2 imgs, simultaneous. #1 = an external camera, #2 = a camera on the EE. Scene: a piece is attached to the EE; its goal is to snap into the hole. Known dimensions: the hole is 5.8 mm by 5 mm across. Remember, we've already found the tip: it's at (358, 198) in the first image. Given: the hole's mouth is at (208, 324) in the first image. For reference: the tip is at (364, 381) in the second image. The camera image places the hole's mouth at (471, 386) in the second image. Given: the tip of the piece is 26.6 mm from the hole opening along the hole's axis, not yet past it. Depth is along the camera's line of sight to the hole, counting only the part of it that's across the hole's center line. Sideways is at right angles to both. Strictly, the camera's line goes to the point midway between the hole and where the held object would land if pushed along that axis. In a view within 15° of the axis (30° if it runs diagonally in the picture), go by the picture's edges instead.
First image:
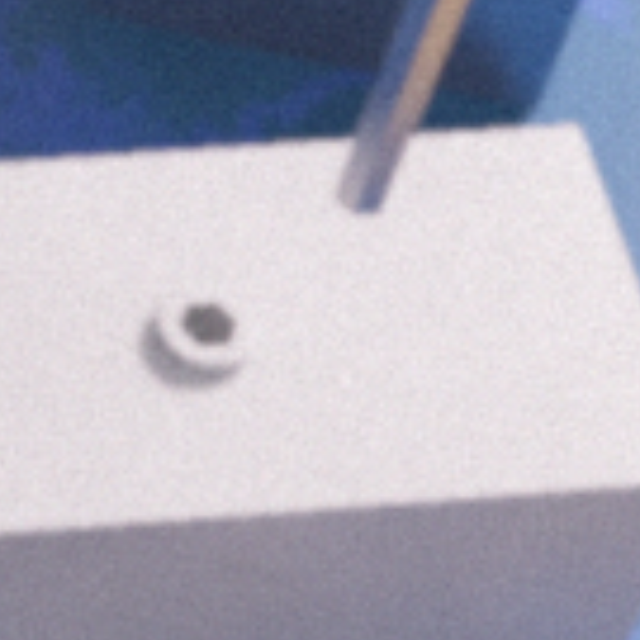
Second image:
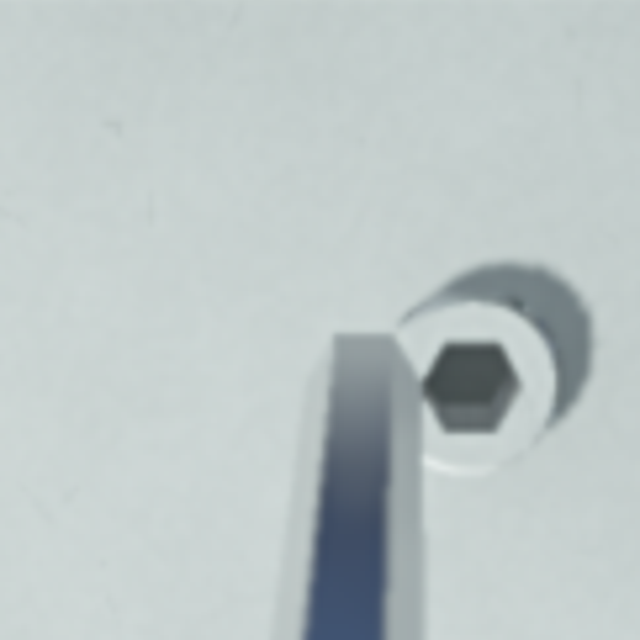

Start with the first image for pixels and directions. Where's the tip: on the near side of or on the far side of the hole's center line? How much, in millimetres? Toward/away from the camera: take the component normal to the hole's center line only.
Near side, 3 mm
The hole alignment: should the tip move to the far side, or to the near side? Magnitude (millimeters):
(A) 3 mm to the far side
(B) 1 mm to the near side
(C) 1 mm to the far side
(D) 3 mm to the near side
A
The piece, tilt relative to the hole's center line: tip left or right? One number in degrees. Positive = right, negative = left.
-1
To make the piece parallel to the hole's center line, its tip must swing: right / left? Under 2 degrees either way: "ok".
ok
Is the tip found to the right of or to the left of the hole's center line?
Right
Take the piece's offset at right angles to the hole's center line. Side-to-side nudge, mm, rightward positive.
-9 mm
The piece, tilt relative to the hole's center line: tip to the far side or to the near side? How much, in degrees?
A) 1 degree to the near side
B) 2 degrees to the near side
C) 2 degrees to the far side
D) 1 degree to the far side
B
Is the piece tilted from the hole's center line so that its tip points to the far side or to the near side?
Near side
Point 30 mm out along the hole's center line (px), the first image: (277, 121)
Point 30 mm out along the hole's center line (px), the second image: (509, 548)
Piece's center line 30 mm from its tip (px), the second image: (349, 609)
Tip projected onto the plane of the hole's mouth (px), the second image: (355, 263)
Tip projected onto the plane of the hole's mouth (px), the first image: (292, 376)
